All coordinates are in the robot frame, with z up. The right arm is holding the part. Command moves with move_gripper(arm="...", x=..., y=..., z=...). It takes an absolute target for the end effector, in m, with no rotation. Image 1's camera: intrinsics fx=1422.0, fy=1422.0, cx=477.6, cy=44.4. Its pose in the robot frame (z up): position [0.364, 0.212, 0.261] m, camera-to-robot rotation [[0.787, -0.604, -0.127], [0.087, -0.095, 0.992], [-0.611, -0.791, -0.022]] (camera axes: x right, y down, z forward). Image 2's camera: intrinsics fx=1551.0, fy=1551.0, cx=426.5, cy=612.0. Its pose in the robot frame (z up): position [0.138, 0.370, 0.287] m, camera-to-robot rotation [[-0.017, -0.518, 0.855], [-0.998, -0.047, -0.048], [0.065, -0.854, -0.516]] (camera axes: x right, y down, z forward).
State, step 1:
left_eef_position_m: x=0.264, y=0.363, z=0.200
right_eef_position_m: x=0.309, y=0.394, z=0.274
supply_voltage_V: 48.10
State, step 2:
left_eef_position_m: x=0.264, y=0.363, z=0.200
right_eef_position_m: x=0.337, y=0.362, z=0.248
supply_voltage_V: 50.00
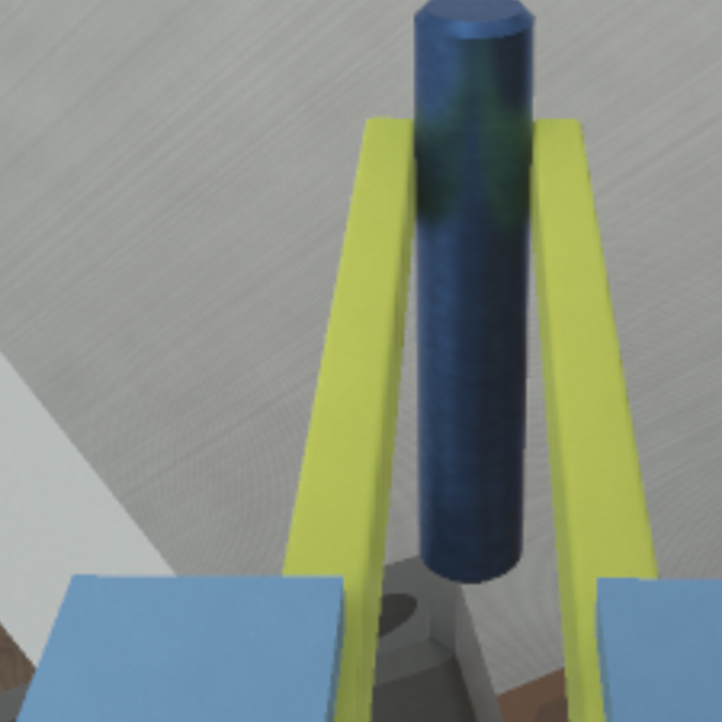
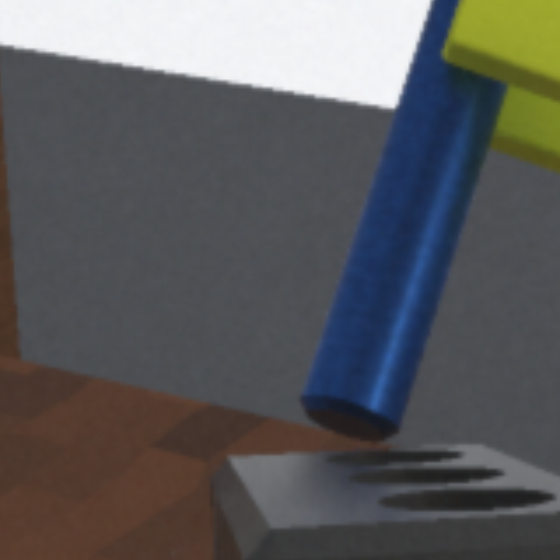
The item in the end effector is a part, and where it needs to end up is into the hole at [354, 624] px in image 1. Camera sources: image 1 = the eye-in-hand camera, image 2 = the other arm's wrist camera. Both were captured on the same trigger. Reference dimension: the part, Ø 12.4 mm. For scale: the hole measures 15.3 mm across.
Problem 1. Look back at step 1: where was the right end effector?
x=0.309, y=0.394, z=0.274

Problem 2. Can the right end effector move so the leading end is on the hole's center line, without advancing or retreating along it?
move_gripper(arm="right", x=0.324, y=0.357, z=0.253)

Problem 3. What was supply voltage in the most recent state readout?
50.00 V
